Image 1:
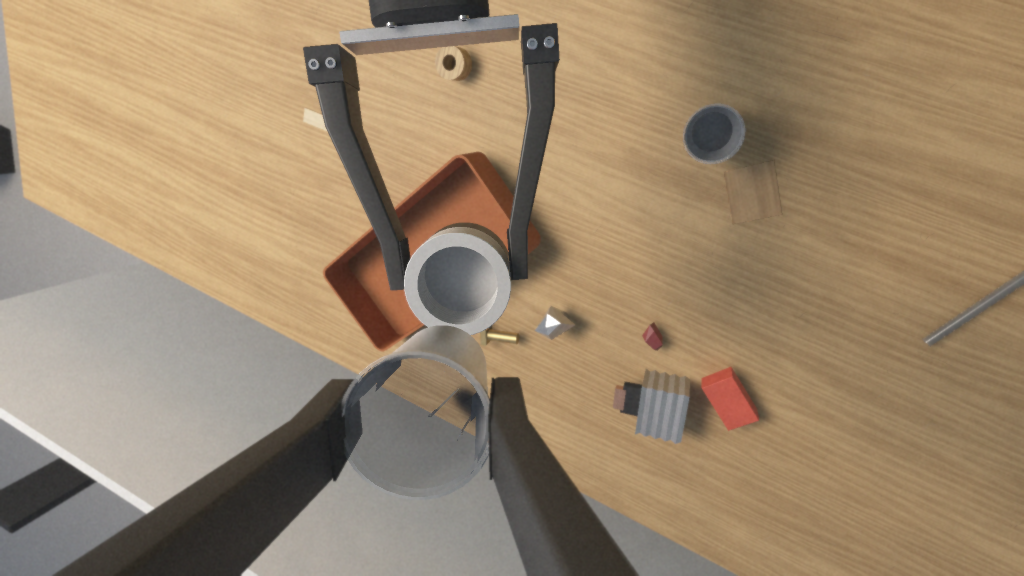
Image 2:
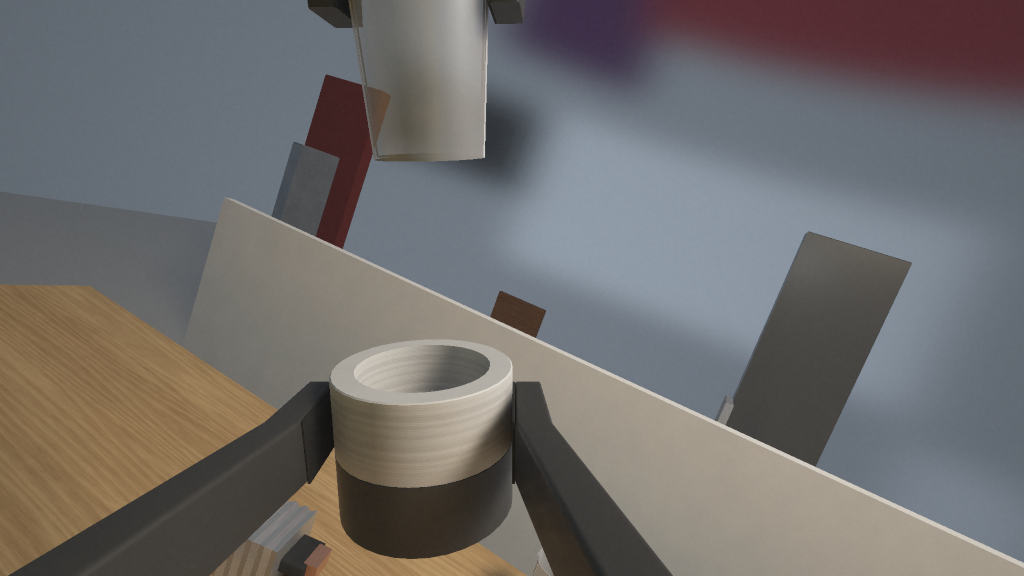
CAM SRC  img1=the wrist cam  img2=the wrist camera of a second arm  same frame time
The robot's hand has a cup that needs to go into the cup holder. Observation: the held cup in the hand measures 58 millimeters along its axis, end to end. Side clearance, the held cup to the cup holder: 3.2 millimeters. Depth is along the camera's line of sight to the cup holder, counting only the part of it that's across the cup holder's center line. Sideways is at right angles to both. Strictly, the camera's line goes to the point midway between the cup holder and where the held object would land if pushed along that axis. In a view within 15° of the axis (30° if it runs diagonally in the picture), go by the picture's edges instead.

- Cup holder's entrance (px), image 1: (457, 286)
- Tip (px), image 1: (442, 368)
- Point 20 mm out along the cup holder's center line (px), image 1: (453, 296)
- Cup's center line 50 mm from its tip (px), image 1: (421, 417)
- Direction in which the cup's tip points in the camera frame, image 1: [-0.01, -0.14, 0.99]
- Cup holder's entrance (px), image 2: (423, 365)
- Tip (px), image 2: (430, 158)
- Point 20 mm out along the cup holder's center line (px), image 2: (421, 303)
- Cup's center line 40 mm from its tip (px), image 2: (421, 19)
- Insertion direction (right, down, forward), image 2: [0.00, 0.98, 0.20]
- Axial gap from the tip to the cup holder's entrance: 63.8 mm
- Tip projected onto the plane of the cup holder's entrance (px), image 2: (436, 347)
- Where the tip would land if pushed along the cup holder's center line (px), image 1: (459, 319)
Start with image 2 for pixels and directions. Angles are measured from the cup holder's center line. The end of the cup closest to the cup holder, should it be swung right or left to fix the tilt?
It should be swung left.
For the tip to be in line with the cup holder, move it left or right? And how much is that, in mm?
Left, 4.4 mm
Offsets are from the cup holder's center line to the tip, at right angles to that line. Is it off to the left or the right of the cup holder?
right
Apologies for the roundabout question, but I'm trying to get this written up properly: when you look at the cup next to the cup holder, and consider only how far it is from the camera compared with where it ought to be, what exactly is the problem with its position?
It's too far from the camera
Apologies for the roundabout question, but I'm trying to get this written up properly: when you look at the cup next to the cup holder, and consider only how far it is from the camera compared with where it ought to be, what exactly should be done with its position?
Move it closer to the camera
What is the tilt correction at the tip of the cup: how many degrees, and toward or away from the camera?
6° toward the camera
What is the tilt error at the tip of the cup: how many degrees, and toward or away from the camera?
6° away from the camera
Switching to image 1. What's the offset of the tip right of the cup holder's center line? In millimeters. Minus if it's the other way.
7.1
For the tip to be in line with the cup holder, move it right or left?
Left
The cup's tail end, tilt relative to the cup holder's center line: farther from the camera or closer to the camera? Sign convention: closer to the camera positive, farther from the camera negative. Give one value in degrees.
6
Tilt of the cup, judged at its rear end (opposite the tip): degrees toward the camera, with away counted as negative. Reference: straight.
6°
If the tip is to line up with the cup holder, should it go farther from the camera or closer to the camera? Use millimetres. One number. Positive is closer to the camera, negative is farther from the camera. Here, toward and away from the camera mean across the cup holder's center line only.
16.8
